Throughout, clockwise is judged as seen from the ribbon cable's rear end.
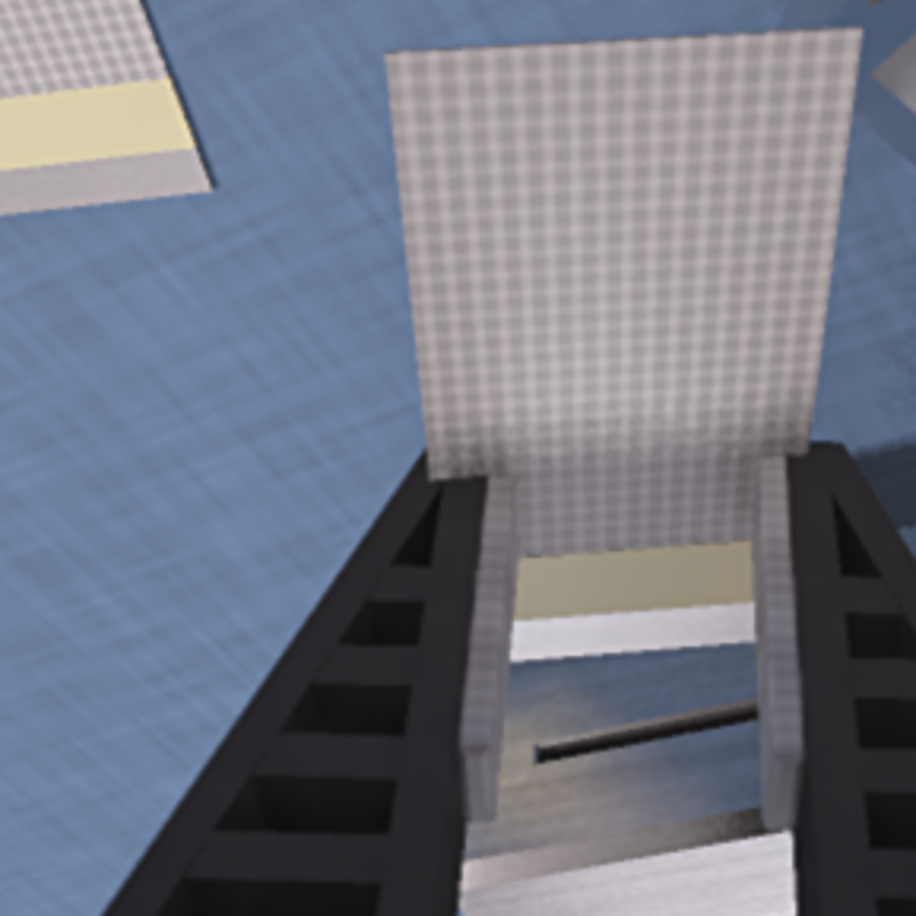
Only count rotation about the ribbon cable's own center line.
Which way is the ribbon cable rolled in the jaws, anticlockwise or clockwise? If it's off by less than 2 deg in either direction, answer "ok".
anticlockwise
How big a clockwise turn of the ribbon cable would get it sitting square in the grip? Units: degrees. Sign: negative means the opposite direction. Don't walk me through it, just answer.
8
